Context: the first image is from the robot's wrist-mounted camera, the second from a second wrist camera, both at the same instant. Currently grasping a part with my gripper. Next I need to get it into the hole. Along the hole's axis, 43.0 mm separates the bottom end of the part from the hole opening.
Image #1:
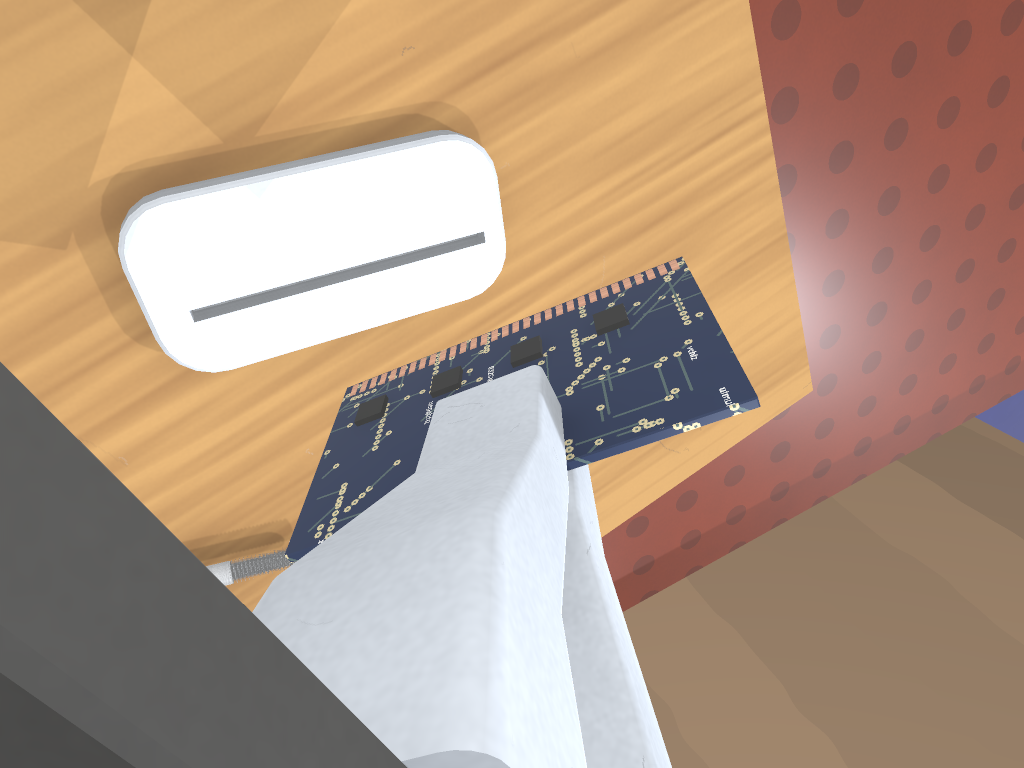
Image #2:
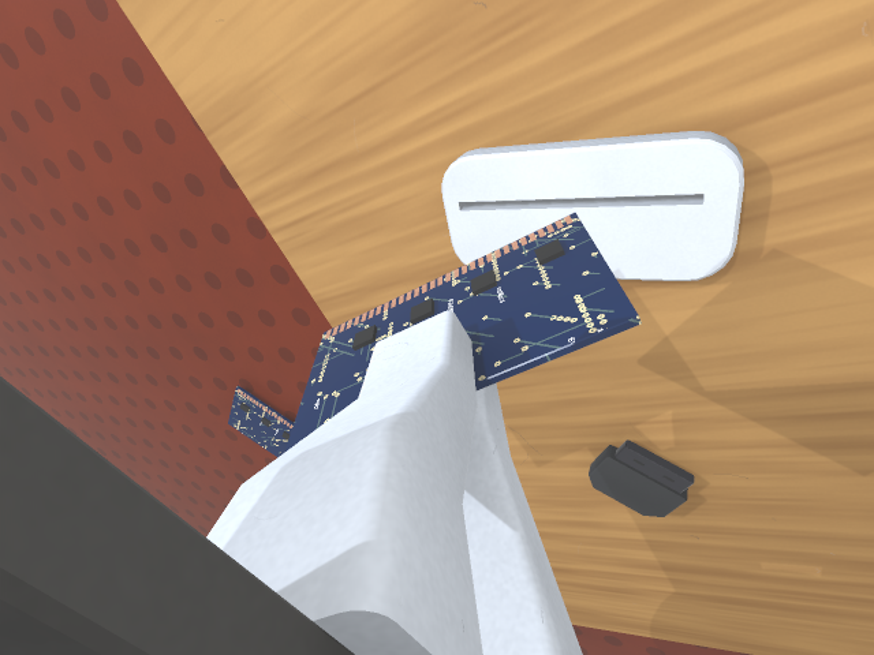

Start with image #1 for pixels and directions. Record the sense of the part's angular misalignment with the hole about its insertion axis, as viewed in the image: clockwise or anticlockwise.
anticlockwise
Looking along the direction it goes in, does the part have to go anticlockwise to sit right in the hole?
No
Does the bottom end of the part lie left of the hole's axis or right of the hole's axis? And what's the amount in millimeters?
19.1 mm right
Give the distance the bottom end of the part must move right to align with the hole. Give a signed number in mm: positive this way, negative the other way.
-19.1
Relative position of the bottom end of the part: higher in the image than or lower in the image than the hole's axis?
Higher
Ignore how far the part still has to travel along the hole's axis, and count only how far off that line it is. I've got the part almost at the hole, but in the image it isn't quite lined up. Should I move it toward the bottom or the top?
bottom
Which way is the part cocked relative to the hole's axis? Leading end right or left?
Right
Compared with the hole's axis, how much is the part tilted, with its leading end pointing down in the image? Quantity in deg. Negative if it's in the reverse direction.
-3
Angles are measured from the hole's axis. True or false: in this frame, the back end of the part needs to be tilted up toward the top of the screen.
True
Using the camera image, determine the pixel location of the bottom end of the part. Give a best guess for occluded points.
x=506, y=329
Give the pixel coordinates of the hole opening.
x=347, y=274
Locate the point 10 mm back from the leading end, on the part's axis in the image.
x=506, y=358
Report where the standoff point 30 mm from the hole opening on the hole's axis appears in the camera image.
x=381, y=328
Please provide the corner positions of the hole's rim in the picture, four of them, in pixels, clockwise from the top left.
x=190, y=310, x=483, y=231, x=485, y=242, x=194, y=322
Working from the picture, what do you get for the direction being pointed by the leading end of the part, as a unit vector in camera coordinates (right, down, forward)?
[0.00, -0.55, 0.84]
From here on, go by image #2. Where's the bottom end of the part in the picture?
x=442, y=278
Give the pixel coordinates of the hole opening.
x=569, y=203
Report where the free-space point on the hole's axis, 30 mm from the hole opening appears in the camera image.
x=540, y=255
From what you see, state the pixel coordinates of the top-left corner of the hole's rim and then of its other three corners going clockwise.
x=458, y=202, x=703, y=193, x=702, y=204, x=460, y=210
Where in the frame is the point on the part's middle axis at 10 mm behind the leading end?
x=442, y=301
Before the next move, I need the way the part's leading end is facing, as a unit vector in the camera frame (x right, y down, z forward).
[0.00, -0.55, 0.84]
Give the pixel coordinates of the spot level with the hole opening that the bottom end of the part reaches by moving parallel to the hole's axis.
x=501, y=203
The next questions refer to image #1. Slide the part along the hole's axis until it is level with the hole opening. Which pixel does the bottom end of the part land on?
x=431, y=254
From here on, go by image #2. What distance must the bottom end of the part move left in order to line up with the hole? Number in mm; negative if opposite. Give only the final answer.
-18.9
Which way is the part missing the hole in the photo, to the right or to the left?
It's missing it to the left.
